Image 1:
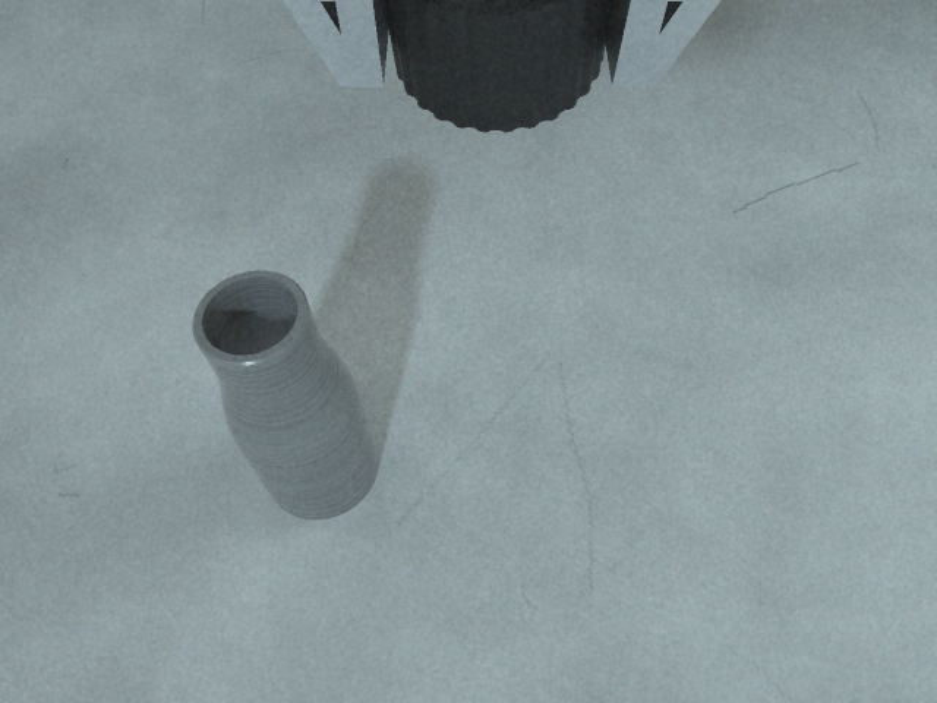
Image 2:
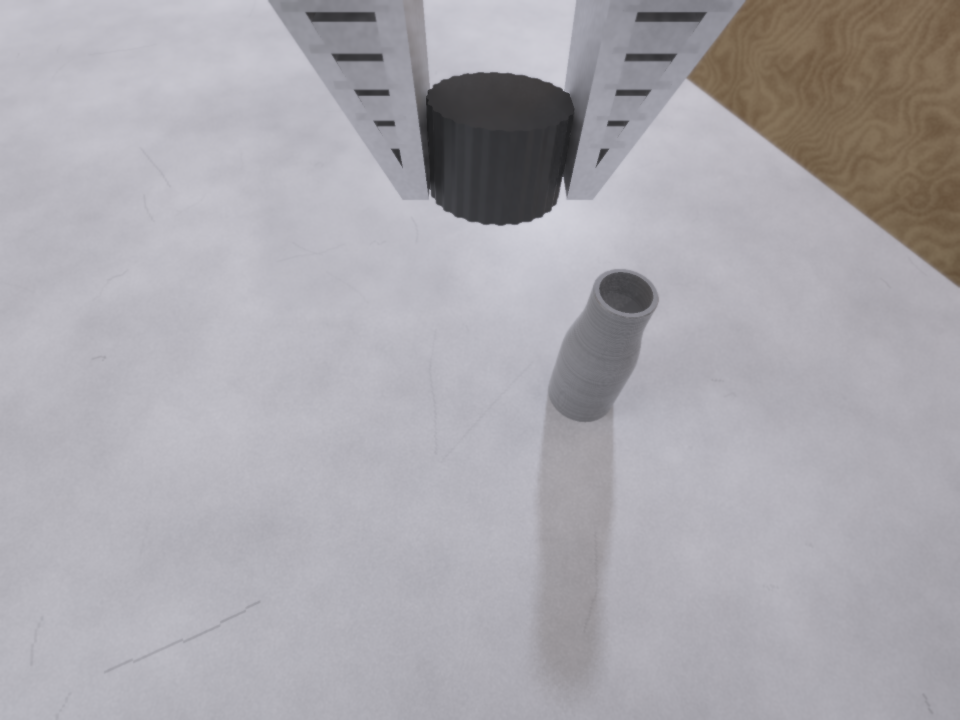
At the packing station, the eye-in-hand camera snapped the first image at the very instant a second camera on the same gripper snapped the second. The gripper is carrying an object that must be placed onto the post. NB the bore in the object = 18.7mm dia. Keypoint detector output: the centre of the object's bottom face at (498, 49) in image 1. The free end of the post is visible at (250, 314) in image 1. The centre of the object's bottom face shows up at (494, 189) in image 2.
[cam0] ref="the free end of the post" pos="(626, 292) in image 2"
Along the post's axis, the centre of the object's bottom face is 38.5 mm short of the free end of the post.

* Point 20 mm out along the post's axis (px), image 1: (207, 226)
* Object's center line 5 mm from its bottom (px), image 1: (497, 14)
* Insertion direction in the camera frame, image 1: [0.03, 0.53, 0.85]
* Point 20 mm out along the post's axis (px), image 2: (651, 235)
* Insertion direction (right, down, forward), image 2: [-0.03, 0.54, 0.84]
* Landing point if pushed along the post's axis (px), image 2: (485, 316)
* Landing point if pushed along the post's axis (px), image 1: (498, 261)
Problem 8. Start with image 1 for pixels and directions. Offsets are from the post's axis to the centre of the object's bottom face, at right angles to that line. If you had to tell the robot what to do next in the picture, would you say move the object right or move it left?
I'd say move it left.
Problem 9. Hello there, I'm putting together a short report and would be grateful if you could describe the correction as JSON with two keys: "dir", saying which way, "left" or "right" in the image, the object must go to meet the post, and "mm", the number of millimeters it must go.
{"dir": "left", "mm": 39.1}
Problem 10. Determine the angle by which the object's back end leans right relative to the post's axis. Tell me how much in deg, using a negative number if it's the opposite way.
-3
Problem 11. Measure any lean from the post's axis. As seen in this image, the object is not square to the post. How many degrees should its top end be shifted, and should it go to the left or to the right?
3 degrees, to the right
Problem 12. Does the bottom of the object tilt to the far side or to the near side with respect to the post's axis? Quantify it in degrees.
8° to the far side
